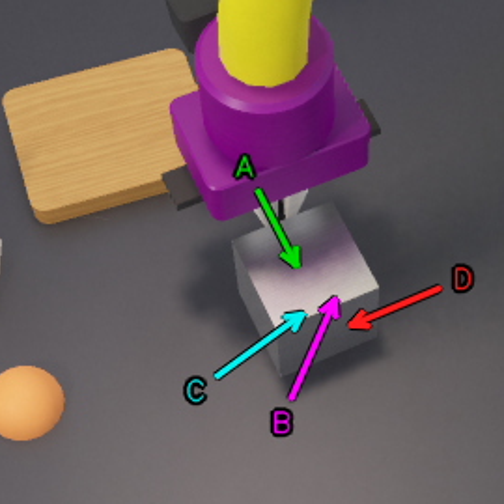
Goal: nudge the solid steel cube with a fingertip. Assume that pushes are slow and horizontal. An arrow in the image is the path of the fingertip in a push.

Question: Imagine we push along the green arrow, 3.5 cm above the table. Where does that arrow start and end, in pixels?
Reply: From (258, 191) to (296, 264)

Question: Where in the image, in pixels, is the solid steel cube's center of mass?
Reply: (306, 289)

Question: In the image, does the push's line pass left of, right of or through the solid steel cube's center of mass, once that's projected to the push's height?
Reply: Through it

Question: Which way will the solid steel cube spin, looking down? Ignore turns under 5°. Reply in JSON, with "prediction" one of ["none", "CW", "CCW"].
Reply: {"prediction": "none"}
